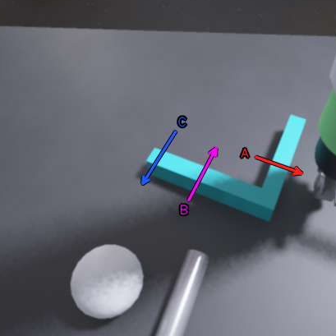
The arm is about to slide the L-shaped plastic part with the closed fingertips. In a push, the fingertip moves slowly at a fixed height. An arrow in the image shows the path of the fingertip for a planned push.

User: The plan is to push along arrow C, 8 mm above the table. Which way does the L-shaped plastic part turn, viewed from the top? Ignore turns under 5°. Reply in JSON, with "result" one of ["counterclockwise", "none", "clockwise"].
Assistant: {"result": "counterclockwise"}
